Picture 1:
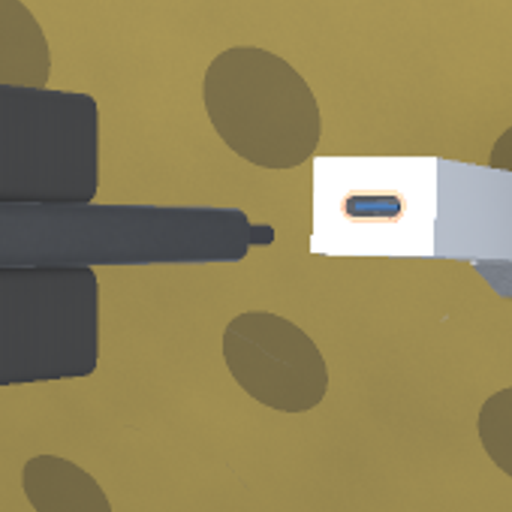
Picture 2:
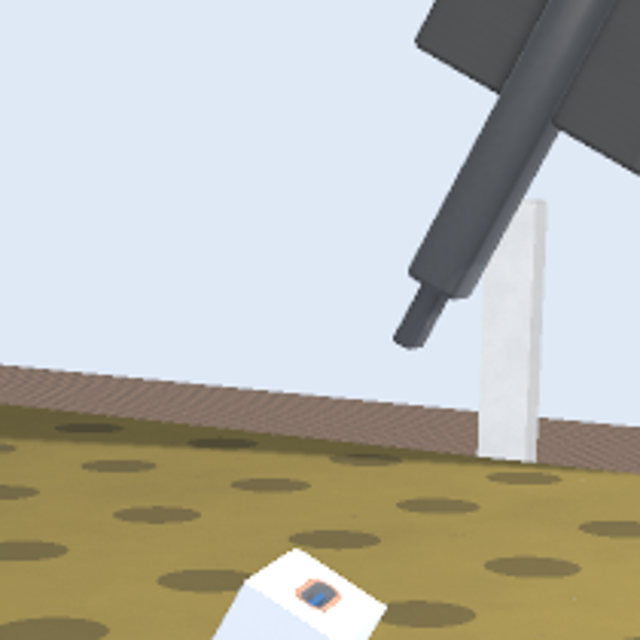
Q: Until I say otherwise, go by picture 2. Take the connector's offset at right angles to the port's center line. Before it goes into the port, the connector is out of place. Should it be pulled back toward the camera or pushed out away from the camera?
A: Pushed out
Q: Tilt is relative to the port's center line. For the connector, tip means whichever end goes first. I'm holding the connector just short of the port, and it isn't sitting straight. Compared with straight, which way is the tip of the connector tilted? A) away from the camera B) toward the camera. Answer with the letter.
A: B
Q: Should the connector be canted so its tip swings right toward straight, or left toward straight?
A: Left
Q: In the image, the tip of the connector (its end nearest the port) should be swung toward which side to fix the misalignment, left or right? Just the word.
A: left
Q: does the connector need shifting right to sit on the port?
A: yes
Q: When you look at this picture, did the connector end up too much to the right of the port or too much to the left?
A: left
